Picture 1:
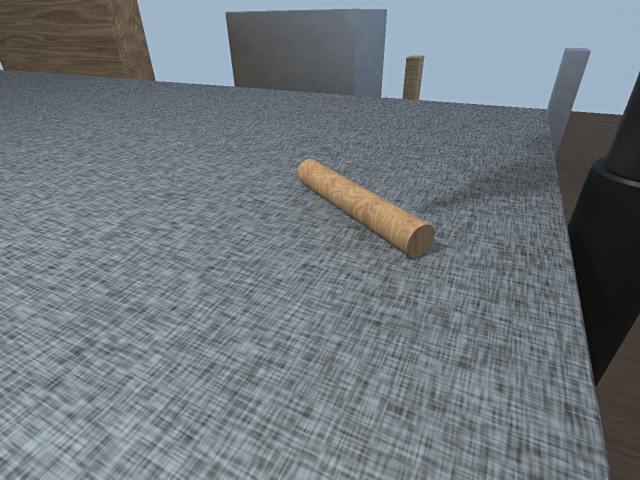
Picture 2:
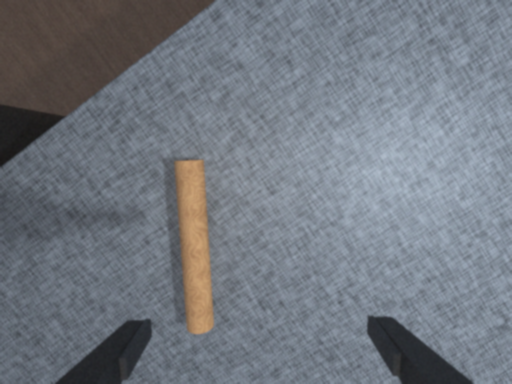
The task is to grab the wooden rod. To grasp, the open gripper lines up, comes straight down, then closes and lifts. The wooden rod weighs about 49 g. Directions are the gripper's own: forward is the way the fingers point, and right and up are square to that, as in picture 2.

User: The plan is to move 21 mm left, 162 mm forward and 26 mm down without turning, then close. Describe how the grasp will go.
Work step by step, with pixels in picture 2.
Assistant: Open fingertips: (193, 247) and (275, 246)
Their height above the table: 13 mm
Way in: a finger hits the wooden rod at (190, 248).
Answer: A finger hits the wooden rod on the way in.

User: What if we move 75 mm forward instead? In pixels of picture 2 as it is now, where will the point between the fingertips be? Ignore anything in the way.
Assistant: (258, 251)

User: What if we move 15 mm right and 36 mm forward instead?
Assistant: (290, 279)

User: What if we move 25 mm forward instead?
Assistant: (258, 291)

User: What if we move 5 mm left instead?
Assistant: (244, 325)

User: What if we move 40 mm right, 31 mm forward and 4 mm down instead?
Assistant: (346, 291)

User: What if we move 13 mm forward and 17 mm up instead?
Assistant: (258, 264)

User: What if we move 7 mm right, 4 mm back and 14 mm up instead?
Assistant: (279, 294)
